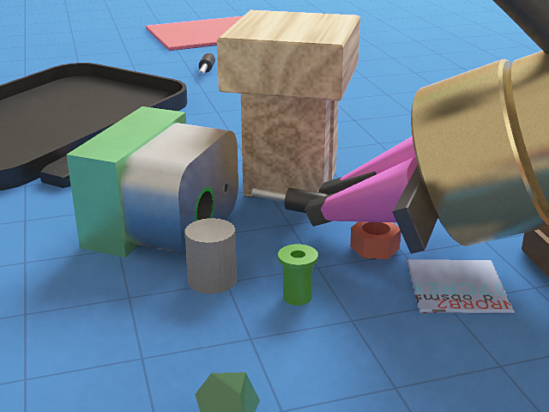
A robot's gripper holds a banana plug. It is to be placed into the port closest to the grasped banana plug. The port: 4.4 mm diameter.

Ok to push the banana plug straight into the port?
Yes. It's lined up and straight, so slide it straight in.
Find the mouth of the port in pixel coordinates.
[225, 187]
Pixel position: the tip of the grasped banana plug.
[252, 192]
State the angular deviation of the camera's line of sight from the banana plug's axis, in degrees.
69
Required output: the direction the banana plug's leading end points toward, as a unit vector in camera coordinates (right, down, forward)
[-0.93, -0.17, 0.32]
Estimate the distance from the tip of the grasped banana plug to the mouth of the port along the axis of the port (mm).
13.3
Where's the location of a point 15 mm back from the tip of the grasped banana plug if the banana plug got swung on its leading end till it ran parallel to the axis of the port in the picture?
[282, 197]
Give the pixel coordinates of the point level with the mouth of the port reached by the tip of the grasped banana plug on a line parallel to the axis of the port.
[225, 187]
